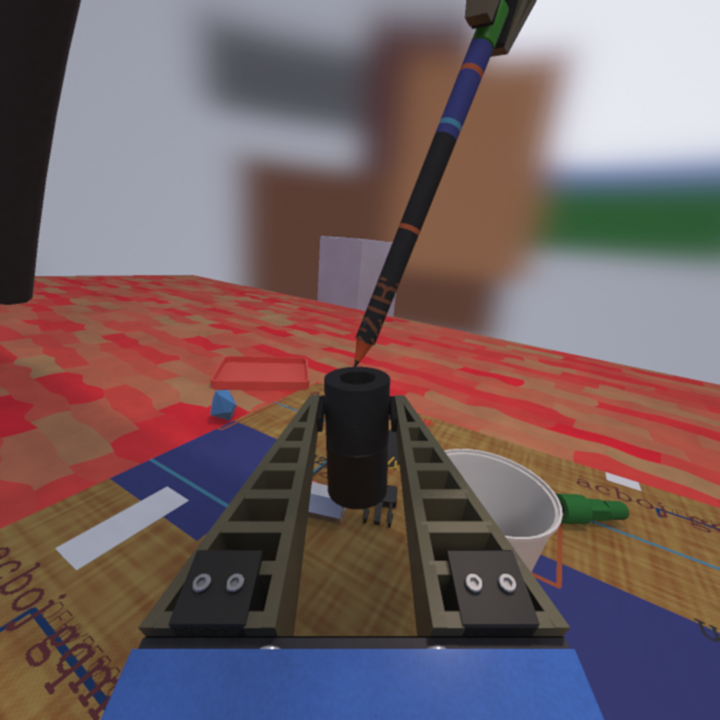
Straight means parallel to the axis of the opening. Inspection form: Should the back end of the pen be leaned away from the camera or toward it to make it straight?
The back end should be leaned 8.0° toward the camera.

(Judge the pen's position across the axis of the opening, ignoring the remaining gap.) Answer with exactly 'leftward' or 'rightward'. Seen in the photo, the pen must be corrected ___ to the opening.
rightward

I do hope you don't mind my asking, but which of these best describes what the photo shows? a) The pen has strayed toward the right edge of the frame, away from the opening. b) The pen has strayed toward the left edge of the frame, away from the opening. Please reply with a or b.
b

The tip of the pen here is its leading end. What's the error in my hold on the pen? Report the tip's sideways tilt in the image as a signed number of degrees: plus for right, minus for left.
-21.5°

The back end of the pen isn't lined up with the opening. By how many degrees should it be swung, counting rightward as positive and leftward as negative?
-21.5°
